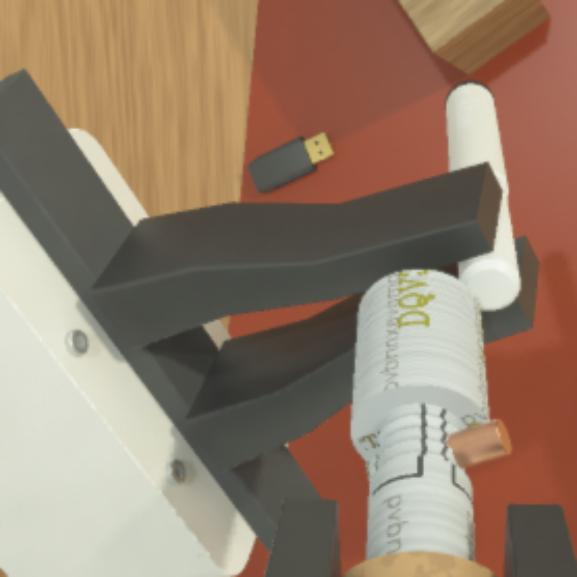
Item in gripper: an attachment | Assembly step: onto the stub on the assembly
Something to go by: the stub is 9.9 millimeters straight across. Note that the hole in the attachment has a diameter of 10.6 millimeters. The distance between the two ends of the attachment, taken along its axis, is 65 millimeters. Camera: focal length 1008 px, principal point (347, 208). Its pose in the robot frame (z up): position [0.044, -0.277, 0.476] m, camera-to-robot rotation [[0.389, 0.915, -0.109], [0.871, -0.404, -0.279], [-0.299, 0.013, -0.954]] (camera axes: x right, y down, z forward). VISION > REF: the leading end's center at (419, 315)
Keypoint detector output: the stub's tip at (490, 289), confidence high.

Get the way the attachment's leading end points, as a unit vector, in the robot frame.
[-0.60, 0.06, -0.79]

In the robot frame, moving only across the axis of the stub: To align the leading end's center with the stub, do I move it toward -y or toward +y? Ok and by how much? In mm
11.3 mm +y

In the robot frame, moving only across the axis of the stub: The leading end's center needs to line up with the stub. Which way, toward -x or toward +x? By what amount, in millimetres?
2.7 mm +x

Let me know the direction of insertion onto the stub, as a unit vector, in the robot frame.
[-0.50, 0.00, -0.87]

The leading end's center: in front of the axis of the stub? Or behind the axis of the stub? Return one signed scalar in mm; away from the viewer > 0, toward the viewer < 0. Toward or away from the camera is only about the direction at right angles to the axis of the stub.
1.8

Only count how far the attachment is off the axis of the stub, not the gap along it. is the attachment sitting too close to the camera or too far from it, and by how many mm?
too far from the camera, 1.8 mm

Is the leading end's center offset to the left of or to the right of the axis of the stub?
left

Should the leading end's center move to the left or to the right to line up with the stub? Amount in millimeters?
11.6 mm right

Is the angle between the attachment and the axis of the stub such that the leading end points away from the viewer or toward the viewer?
toward

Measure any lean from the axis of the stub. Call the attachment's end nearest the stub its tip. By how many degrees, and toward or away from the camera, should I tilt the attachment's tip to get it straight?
8.1 degrees, away from the camera.

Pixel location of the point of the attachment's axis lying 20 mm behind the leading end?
(419, 407)

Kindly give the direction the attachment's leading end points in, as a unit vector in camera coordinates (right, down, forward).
[0.05, -0.59, 0.81]

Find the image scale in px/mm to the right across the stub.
6.2

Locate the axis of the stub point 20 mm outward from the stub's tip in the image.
(498, 362)

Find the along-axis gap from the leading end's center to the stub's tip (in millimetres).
4.2

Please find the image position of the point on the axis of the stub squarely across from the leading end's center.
(491, 303)
